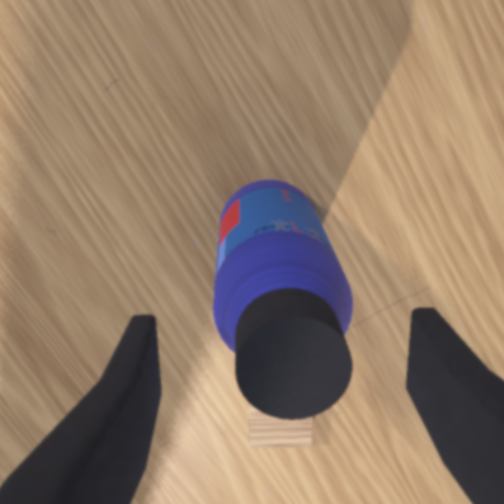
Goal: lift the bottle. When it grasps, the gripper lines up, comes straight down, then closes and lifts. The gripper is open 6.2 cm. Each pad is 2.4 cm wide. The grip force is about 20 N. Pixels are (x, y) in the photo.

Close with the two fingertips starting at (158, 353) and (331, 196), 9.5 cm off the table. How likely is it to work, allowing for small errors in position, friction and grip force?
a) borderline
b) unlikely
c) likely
a
